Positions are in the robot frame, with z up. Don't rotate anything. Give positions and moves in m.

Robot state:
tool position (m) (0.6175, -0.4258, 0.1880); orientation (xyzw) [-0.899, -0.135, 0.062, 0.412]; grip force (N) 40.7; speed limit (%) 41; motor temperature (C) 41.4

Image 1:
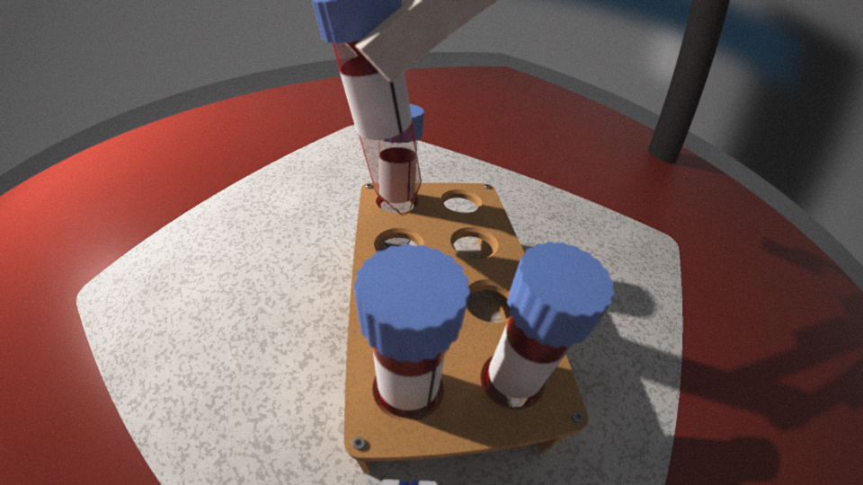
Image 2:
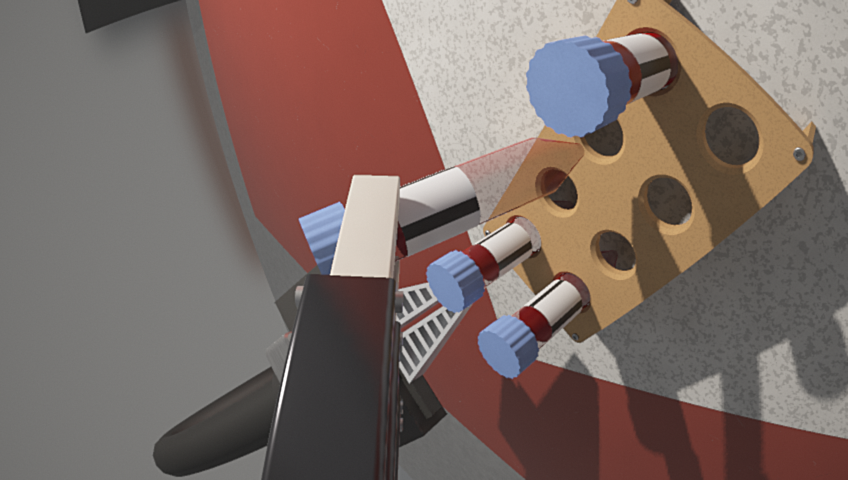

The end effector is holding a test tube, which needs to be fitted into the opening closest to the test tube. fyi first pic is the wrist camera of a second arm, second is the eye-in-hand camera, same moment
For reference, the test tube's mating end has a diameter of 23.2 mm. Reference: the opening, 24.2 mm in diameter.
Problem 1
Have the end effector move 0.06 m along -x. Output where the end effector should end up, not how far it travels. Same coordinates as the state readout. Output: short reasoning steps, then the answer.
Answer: Now at (0.6175, -0.4258, 0.1880)
Move by (-0.0600, 0.0000, 0.0000)
x: 0.6175 - 0.0600 = 0.5575
y: -0.4258 + 0.0000 = -0.4258
z: 0.1880 + 0.0000 = 0.1880
Answer: (0.5575, -0.4258, 0.1880)
